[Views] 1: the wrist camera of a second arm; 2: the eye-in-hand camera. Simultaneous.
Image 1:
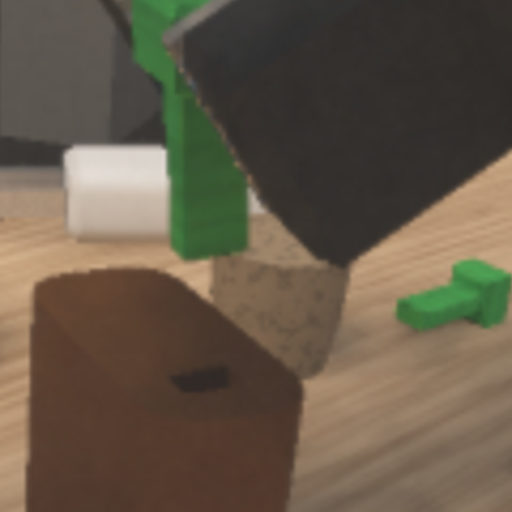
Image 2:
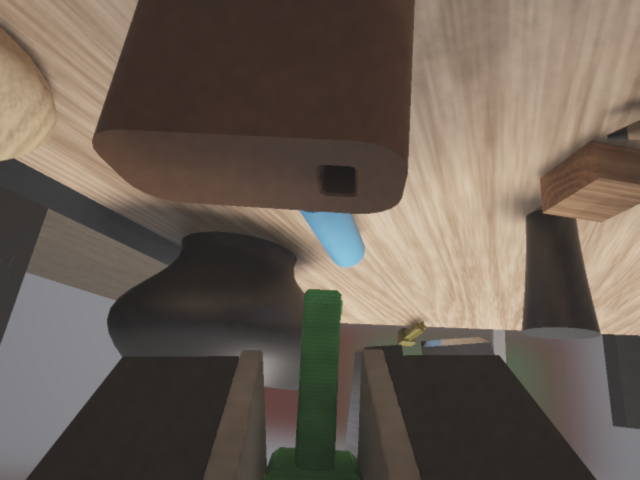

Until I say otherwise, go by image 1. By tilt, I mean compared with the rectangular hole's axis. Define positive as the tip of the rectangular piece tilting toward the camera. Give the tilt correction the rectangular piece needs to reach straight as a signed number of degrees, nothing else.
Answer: 6.1
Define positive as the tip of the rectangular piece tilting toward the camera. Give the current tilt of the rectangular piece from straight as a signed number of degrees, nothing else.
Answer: -6.1
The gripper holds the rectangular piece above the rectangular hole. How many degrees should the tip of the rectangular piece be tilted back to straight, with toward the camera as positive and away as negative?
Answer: +6.1°
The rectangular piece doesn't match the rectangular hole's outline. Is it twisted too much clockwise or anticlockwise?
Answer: clockwise
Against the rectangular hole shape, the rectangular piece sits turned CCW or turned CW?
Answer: CW
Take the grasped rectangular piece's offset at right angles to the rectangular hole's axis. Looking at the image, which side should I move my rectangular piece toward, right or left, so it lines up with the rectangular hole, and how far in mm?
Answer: Right, 1.1 mm
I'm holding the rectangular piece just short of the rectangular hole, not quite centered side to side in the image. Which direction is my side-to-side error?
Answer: Leftward.
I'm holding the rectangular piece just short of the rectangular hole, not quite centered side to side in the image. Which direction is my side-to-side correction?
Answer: Rightward.
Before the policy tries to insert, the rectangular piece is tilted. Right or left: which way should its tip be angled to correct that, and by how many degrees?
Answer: Left, 5.5 degrees
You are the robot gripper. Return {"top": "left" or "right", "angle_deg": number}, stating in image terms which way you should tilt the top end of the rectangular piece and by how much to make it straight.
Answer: {"top": "right", "angle_deg": 5.5}
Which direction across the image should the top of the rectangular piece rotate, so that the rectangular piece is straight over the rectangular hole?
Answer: Right
